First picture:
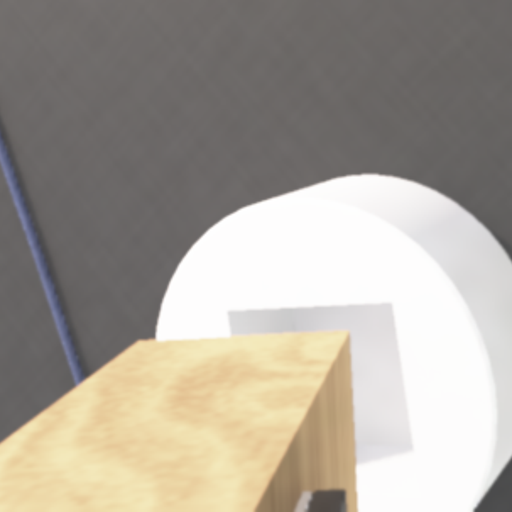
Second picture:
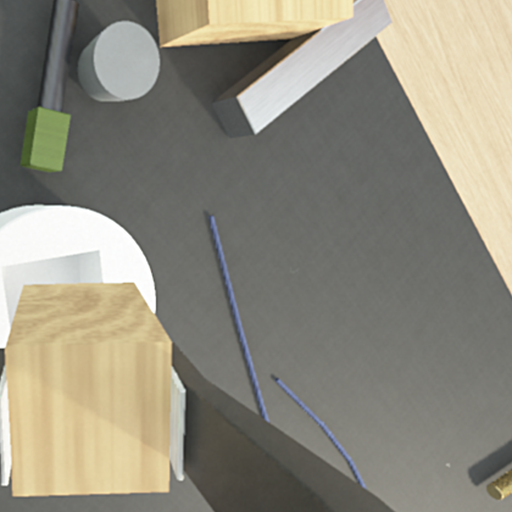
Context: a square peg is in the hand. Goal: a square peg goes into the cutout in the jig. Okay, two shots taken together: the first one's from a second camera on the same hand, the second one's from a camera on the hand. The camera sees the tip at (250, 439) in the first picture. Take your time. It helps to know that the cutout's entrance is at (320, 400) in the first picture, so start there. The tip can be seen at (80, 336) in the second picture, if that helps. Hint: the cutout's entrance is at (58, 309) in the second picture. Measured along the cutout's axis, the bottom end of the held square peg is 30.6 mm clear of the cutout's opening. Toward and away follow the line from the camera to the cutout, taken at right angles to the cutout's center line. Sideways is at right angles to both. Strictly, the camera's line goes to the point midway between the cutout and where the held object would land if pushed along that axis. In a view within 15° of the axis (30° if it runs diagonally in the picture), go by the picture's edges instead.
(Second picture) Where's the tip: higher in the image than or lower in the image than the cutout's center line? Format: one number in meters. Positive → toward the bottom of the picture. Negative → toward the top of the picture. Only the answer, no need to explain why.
0.006
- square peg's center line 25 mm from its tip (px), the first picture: (211, 499)
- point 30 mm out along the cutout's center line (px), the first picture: (240, 461)
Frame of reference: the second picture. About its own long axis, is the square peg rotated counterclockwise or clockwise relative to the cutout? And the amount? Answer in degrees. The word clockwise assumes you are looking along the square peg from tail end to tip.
clockwise, 5°
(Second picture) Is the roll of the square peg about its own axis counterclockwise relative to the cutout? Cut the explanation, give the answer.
no
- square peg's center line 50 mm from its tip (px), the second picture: (85, 385)
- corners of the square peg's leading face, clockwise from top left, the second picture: (23, 284), (134, 281), (134, 386), (28, 389)
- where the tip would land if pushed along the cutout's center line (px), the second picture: (51, 321)
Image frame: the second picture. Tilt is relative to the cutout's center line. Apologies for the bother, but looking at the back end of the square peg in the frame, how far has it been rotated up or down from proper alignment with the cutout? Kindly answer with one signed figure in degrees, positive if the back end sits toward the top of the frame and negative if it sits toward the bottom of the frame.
-13°
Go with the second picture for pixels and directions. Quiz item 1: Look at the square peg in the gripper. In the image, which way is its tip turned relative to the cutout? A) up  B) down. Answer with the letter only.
A
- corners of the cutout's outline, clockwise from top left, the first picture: (226, 309), (392, 301), (421, 498), (253, 492)
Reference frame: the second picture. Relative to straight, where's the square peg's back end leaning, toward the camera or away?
It's leaning toward the camera.
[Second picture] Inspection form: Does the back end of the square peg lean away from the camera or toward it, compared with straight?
The back end leans 17° toward the camera.
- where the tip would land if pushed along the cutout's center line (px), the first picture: (330, 381)
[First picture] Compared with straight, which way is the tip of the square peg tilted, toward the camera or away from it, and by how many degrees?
Away from the camera, 19°
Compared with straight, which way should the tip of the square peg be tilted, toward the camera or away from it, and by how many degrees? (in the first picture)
Toward the camera, 19°
